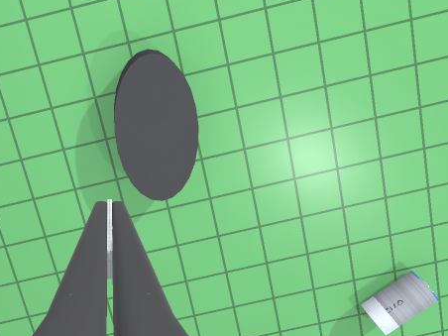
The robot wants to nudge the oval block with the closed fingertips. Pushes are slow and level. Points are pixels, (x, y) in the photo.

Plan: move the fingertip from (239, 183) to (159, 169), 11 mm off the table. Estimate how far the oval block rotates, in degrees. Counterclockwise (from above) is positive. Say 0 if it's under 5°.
-21
